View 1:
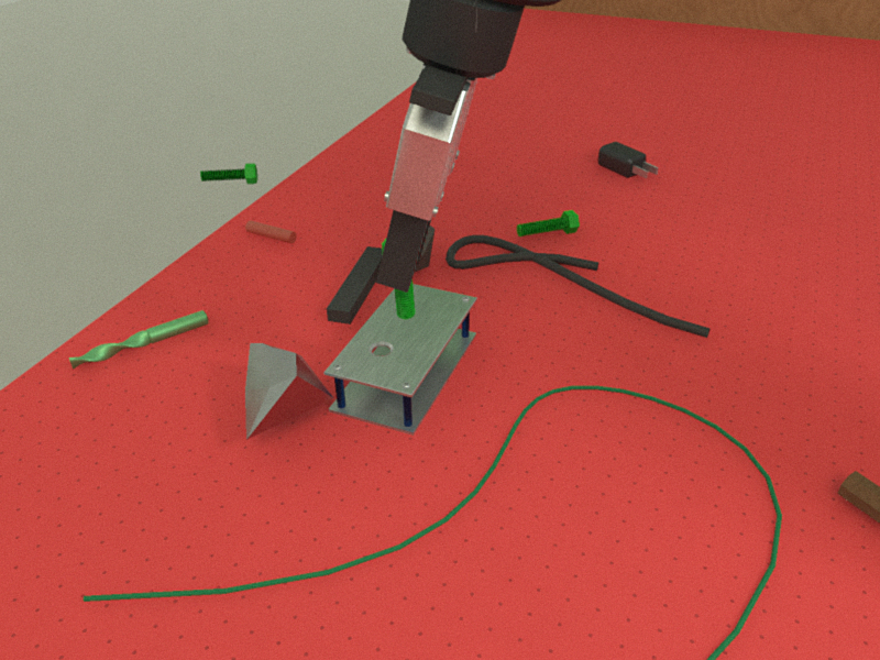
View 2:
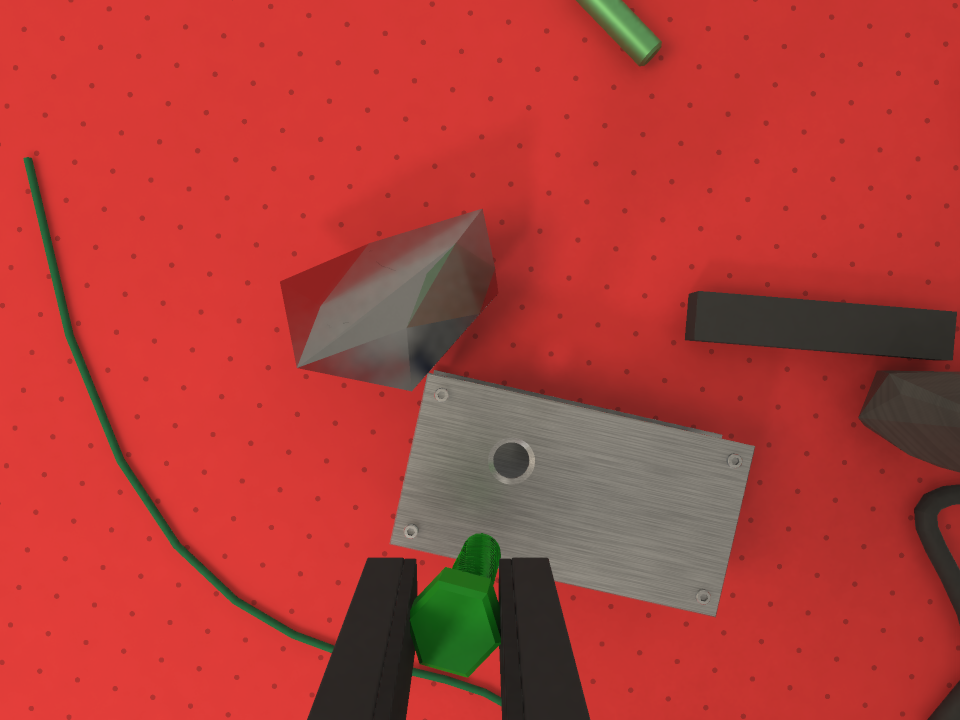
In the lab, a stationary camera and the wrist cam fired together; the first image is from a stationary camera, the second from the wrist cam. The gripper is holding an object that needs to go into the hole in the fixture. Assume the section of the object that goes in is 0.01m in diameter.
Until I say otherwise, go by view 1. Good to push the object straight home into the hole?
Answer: Not yet. Tilt the object's tail end 2° right and 6° away from the camera, pivoting on its tip. Move the object 1.47 cm left and 1.30 cm away from the camera. Then guide it straight in.
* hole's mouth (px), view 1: (381,348)
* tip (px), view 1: (406,313)
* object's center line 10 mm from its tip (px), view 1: (404,299)
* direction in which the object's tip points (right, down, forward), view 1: [0.04, 0.74, 0.67]
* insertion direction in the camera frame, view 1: [0.01, 0.81, 0.58]
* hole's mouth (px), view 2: (511,461)
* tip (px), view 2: (481,552)
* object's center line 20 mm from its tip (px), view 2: (471,579)
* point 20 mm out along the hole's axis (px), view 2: (515,473)
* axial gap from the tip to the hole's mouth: 3.19 cm
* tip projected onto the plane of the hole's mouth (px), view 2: (481,519)
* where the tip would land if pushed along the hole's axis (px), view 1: (408,361)
